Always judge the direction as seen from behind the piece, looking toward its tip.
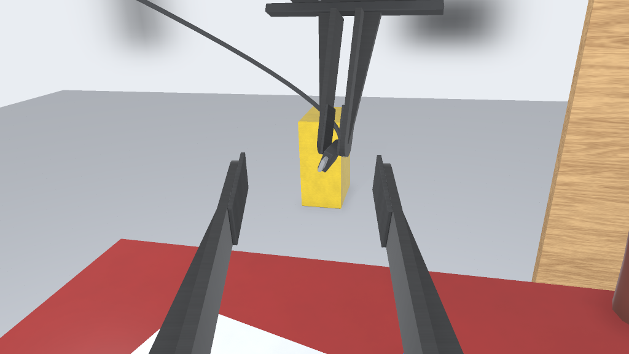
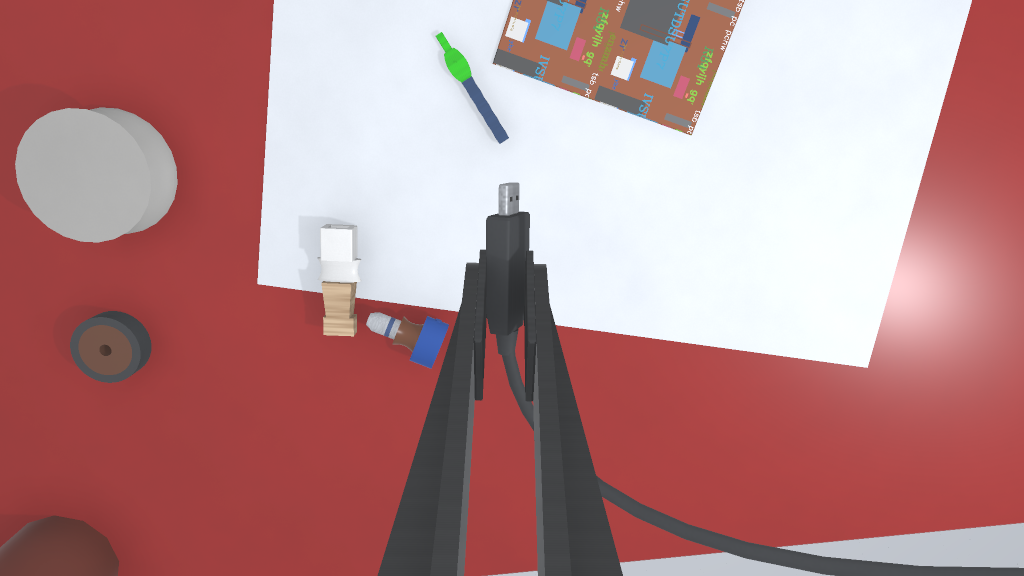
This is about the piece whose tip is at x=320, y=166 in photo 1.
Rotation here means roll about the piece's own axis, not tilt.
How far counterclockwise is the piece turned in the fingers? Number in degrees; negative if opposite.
22.6
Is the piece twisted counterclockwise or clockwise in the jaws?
Counterclockwise
